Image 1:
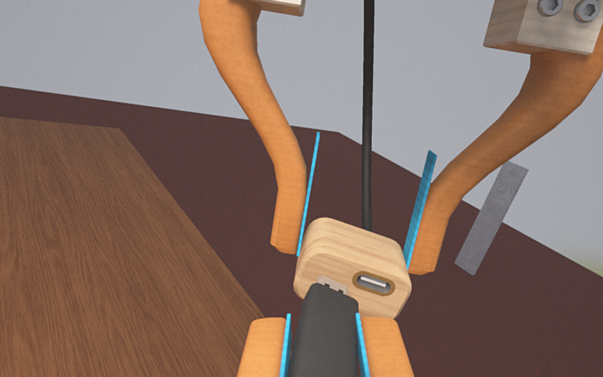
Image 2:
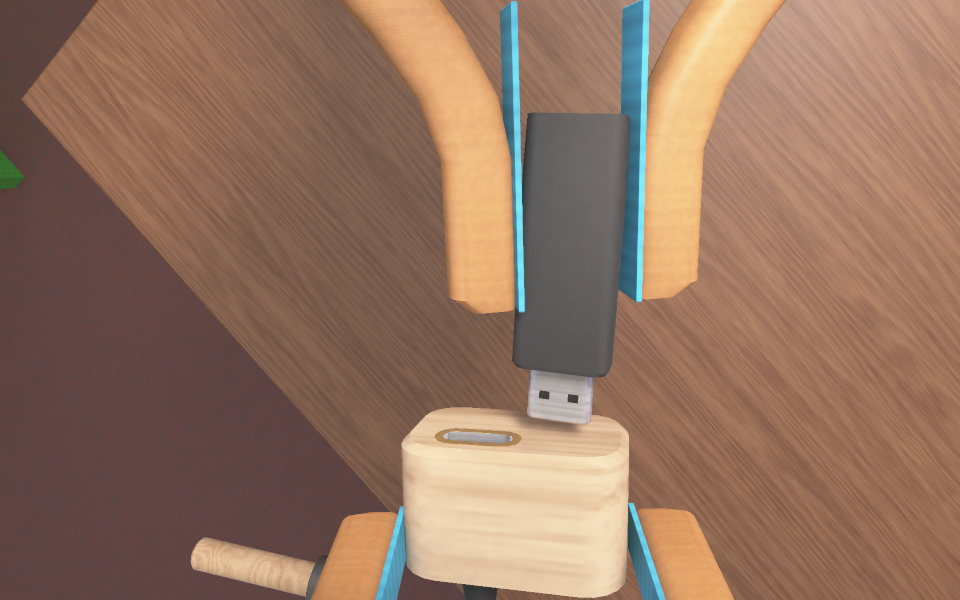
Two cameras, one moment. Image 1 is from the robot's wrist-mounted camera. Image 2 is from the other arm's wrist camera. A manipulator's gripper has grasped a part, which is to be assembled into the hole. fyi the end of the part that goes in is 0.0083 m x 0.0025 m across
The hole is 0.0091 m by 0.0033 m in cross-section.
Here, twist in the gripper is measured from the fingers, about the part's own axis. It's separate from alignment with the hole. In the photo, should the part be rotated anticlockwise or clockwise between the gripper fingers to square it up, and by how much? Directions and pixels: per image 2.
It should be rotated 25° anticlockwise between the fingers.
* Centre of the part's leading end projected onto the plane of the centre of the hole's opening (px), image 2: (558,435)
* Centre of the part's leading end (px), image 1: (332,284)
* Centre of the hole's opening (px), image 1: (373,283)
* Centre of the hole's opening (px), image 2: (477,437)

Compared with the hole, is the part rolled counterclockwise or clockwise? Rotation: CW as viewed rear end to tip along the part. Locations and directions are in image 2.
Clockwise

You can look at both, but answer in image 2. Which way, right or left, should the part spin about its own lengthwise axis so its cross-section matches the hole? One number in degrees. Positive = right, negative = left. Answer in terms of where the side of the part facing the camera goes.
4
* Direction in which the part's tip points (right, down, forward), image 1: [0.14, -0.36, 0.92]
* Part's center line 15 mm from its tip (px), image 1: (328,323)
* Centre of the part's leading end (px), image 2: (558,418)

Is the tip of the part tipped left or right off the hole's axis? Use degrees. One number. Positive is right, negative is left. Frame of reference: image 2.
-4
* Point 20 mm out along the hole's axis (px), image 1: (381,340)
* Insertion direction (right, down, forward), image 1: [0.08, -0.38, 0.92]

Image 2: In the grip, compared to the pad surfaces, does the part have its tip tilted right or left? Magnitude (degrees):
6° left
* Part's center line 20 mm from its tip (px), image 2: (569,264)

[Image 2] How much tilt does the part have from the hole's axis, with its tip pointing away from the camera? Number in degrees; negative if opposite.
1

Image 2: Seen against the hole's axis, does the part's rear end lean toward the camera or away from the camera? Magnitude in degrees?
1° toward
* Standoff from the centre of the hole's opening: 2.3 mm
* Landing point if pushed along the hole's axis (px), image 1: (332,278)
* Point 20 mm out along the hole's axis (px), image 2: (475,283)

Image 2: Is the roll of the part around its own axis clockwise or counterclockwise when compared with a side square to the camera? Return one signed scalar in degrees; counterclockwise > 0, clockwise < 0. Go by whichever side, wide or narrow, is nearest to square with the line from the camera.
-8

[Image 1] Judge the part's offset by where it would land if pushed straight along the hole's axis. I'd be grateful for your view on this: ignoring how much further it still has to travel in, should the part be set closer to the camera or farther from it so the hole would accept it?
farther

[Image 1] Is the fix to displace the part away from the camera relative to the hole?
Yes
